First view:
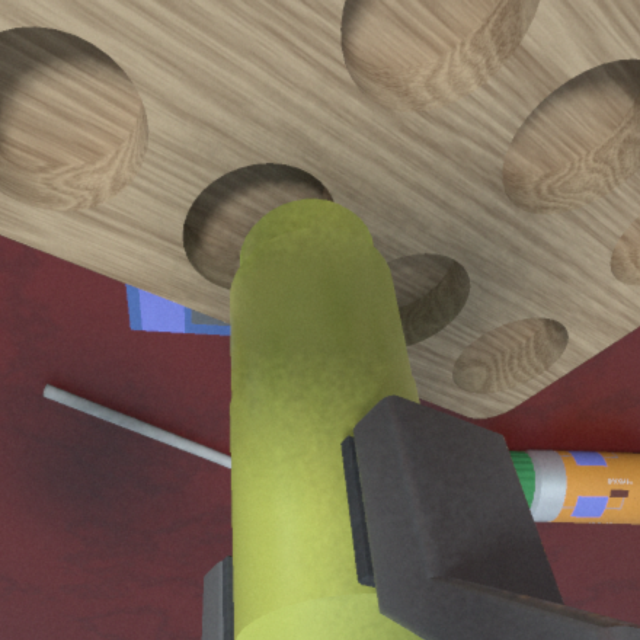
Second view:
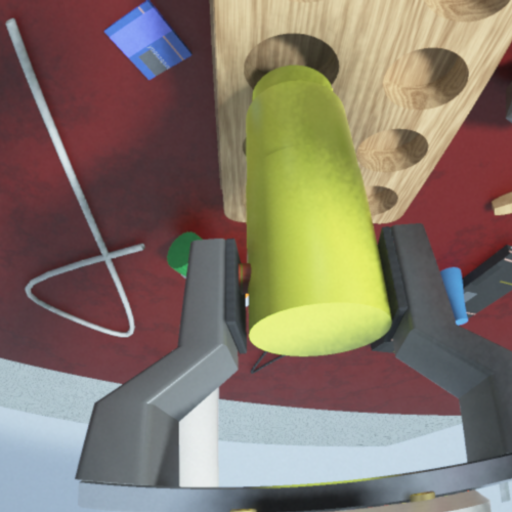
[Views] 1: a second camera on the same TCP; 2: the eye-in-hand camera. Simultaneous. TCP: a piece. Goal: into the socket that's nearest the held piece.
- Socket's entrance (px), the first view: (260, 234)
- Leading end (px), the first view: (306, 257)
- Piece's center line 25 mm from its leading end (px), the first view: (315, 341)
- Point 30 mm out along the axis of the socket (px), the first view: (284, 347)
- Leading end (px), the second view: (292, 96)
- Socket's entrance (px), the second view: (291, 69)
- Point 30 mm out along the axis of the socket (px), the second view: (297, 138)
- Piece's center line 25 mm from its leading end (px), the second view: (299, 145)
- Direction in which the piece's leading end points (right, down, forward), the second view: [-0.04, -0.85, 0.52]
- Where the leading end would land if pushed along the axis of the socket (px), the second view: (292, 92)
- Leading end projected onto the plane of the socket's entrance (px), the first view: (304, 250)

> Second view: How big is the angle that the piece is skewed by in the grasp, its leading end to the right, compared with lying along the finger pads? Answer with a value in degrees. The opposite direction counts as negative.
0.0

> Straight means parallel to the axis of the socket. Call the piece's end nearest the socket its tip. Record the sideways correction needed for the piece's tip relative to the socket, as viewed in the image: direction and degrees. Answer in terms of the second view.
Right, 2.0°

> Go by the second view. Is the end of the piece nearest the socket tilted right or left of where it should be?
left

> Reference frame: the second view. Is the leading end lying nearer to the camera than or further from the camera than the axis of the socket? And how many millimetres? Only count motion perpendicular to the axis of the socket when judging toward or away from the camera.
11.0 mm further

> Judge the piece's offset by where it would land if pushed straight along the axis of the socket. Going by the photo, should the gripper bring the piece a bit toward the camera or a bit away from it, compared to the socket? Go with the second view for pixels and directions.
A bit toward the camera, 11.0 mm.

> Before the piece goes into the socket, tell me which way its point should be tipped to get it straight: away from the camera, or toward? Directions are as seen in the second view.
Toward

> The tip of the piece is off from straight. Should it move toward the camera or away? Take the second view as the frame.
toward
